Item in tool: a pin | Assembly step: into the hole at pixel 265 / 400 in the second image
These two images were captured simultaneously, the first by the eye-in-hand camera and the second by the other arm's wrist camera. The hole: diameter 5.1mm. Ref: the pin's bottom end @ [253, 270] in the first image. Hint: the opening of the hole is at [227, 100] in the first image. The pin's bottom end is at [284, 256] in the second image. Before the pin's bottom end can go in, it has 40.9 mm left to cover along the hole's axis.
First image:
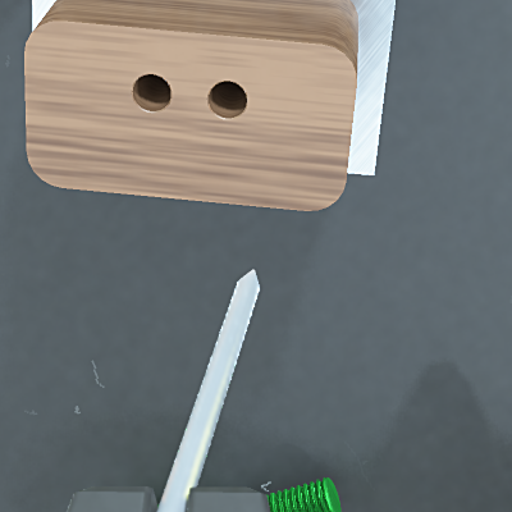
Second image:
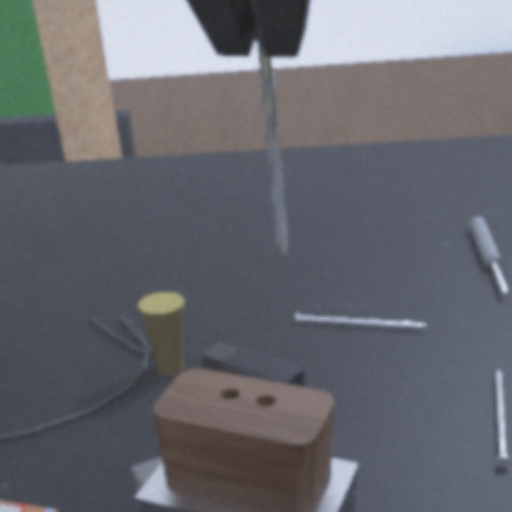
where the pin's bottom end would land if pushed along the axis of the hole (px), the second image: [286, 412]

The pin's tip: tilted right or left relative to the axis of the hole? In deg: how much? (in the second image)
right, 4°

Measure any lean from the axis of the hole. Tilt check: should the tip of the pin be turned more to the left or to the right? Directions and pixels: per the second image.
left

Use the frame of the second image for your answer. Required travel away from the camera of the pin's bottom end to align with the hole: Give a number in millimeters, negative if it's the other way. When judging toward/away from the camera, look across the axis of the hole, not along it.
5.7

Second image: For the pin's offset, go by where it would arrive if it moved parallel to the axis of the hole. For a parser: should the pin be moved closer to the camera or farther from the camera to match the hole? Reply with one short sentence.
It should be moved farther from the camera.
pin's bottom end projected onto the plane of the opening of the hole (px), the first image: [277, 129]
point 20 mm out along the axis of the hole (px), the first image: [211, 158]

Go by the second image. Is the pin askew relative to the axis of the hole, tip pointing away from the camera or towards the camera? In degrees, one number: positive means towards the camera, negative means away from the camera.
1
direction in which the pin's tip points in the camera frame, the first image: [0.15, -0.51, 0.85]

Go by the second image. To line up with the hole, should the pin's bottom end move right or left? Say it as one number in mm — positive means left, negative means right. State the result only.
5.2
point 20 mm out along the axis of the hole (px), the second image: [263, 331]
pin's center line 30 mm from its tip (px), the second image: [269, 102]

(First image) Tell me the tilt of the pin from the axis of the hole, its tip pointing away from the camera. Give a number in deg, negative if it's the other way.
-1
